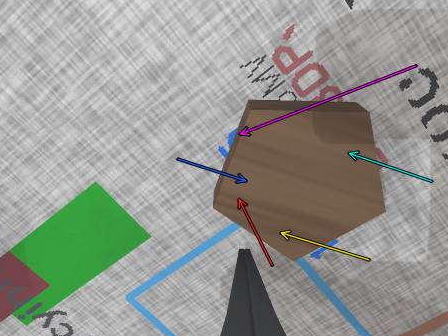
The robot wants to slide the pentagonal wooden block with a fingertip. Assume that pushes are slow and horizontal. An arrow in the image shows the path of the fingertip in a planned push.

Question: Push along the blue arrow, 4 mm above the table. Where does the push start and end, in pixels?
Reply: From (177, 159) to (245, 180)

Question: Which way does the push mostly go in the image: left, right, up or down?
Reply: right

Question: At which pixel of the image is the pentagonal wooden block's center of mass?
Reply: (298, 176)

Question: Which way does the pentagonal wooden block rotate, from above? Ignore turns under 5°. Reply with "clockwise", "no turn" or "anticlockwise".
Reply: anticlockwise
